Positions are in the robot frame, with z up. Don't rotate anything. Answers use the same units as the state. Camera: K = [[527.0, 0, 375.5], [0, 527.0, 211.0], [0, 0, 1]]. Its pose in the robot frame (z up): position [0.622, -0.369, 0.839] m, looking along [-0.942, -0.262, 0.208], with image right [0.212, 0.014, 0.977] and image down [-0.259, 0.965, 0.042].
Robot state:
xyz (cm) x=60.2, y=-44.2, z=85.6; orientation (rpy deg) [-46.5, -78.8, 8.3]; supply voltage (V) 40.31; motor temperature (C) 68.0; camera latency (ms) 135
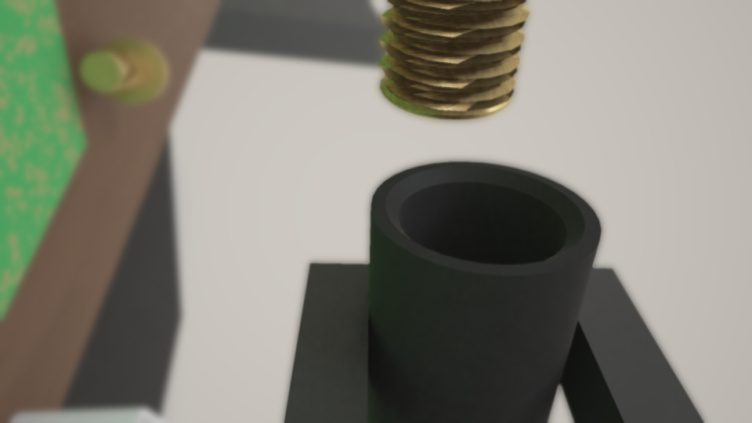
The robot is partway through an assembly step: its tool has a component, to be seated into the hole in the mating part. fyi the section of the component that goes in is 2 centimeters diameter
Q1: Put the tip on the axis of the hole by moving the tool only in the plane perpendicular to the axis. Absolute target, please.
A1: x=61.6, y=-42.8, z=85.6
